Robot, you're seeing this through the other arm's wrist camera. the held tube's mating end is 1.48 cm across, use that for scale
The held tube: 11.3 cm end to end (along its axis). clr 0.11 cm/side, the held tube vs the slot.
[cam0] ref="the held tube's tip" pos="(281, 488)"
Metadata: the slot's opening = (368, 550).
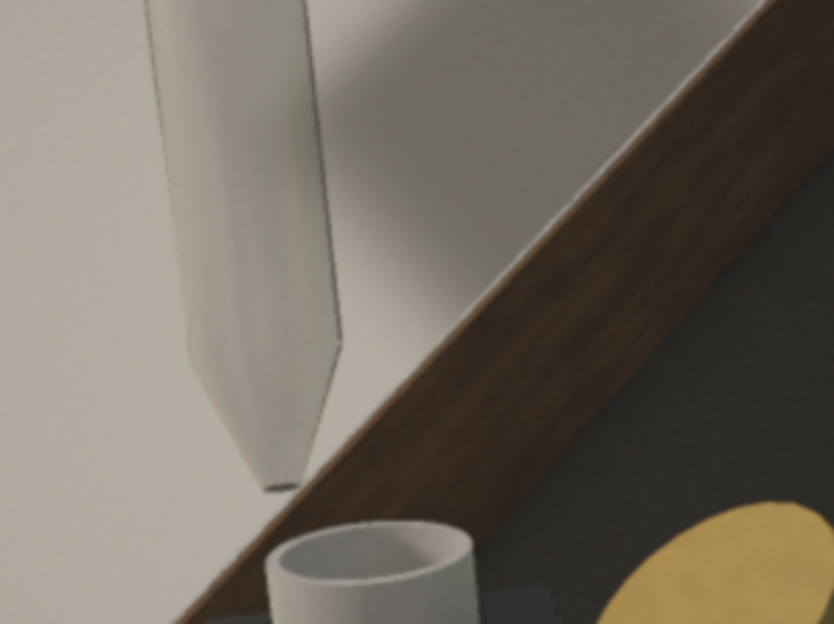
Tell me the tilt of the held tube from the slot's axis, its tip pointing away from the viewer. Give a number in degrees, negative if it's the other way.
0
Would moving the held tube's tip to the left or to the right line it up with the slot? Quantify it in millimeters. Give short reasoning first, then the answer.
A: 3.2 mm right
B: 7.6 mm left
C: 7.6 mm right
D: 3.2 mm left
Tip at (281, 488), slot at (368, 550)
Gap along the axis ≈ 6.4 mm
Pushed straight in, it lands at (289, 552)
Its miss has a component of 78.9 px to the left
Scale that way ≈ 10.44 px/mm
Offset = 78.9 / 10.44 = 7.6 mm
=> C
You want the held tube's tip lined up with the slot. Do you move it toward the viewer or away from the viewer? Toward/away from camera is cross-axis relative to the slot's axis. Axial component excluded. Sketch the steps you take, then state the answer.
Tip at (281, 488), slot at (368, 550)
Gap along the axis ≈ 6.4 mm
Pushed straight in, it lands at (289, 552)
Its miss has a component of 6.9 px away from the viewer
Scale that way ≈ 3.0 px/mm
Offset = 6.9 / 3.0 = 2.3 mm
=> Toward
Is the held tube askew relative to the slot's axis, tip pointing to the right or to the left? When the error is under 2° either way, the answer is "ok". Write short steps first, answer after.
Tip at (281, 488)
30 mm back along its center line: (245, 173)
If it were straight, that would be at (244, 173)
The difference has a component of 1.0 px to the right
At about 10.78 px/mm, that's 1.0 / 10.78 = 0.1 mm
Its back end leans asin(0.1 / 30) = 0° that way
=> ok
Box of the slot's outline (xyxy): [279, 524, 458, 580]
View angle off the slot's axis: 73°
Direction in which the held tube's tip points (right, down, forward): [0.11, 0.99, 0.12]
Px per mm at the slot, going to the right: 10.6
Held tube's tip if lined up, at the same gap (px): (361, 484)
